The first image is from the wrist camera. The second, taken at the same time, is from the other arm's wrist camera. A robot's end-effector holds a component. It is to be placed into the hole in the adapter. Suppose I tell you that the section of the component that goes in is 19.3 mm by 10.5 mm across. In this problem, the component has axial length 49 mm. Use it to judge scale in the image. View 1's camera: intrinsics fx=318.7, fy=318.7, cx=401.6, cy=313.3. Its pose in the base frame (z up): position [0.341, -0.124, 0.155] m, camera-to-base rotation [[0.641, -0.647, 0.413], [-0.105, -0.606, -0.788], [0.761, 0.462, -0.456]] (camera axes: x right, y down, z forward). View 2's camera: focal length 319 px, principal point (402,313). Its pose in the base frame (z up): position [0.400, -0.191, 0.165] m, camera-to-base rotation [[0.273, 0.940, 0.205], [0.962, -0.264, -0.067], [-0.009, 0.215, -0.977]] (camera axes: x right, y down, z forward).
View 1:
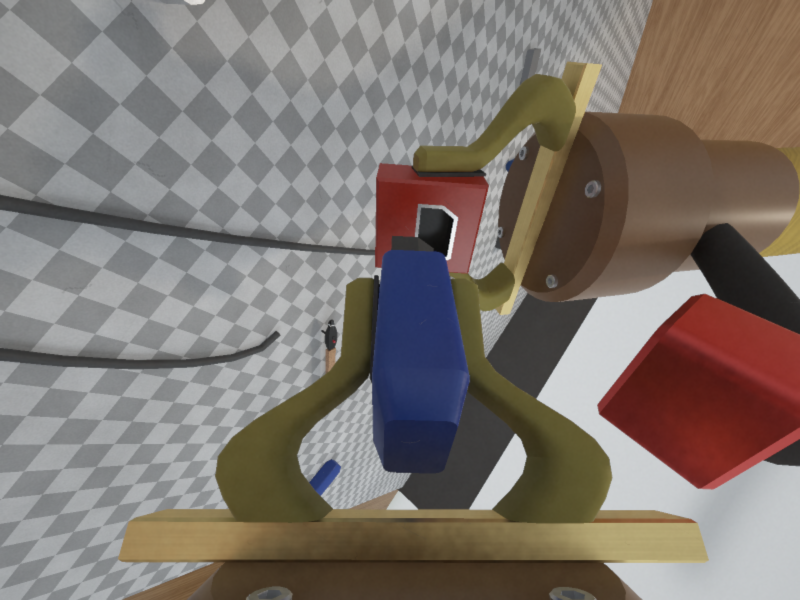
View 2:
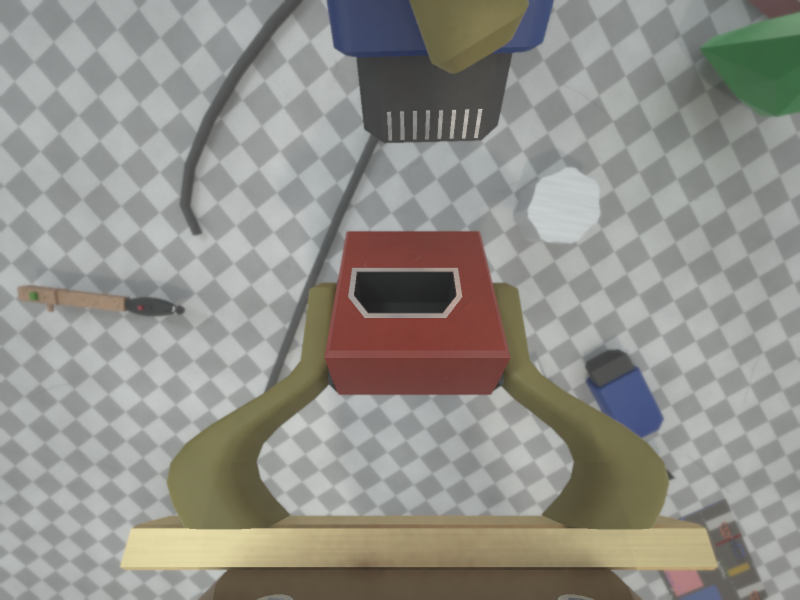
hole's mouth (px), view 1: (434,237)
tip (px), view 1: (410,269)
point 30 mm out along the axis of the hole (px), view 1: (441,289)
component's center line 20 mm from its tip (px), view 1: (412,320)
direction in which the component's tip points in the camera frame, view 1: [0.00, -0.66, 0.75]
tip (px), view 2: (430,125)
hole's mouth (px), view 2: (405,291)
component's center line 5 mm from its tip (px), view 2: (432,86)
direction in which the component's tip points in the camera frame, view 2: [0.02, 0.60, 0.80]
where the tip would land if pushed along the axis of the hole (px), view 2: (421,261)
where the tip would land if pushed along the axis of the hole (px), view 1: (410,225)
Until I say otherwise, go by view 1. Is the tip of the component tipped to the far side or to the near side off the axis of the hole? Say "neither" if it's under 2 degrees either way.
neither
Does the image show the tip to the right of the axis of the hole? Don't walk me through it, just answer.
no
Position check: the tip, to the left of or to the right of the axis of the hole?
left
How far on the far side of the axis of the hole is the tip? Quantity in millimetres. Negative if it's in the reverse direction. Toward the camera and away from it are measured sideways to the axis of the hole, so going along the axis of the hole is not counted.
-5.0
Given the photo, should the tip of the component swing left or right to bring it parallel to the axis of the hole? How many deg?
right, 1 degree
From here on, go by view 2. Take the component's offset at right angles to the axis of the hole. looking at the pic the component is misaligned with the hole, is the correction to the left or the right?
to the left
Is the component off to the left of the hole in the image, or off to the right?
It's off to the right.
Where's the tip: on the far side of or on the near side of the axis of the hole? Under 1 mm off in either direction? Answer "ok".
far side
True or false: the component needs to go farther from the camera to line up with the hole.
False
